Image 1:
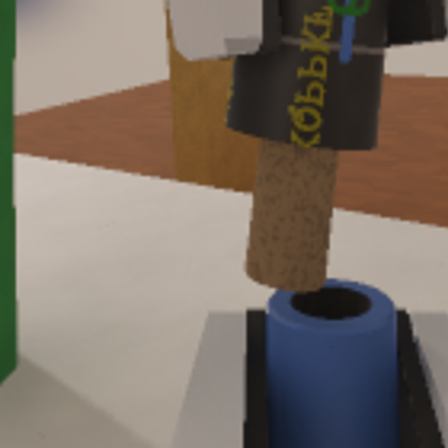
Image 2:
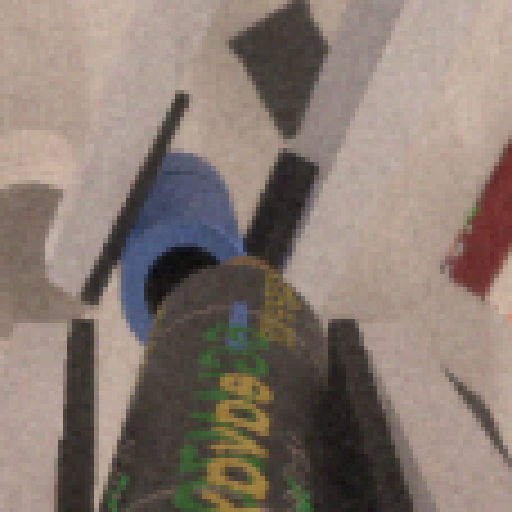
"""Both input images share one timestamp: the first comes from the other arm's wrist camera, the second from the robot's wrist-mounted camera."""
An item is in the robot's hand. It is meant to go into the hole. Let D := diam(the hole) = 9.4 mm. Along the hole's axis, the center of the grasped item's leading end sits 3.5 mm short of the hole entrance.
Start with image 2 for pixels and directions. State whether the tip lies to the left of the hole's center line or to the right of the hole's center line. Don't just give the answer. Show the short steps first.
Tip at (246, 301), hole at (186, 290)
Gap along the axis ≈ 3.5 mm
Pushed straight in, it lands at (243, 288)
Its miss has a component of 55.9 px to the right
Scale that way ≈ 9.15 px/mm
Offset = 55.9 / 9.15 = 6.1 mm
Answer: right

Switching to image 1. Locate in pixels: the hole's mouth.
(330, 302)

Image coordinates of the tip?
(284, 278)

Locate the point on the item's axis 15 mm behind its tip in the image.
(300, 135)

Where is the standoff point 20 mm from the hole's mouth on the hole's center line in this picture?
(328, 117)

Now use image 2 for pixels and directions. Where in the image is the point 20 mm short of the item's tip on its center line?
(235, 389)

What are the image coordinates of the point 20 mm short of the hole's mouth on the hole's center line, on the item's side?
(198, 374)

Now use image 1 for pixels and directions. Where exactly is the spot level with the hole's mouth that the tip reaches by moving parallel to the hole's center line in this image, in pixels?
(284, 313)

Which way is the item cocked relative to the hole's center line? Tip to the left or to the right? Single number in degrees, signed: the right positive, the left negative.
-7

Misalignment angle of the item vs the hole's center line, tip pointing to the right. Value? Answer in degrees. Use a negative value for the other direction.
-7
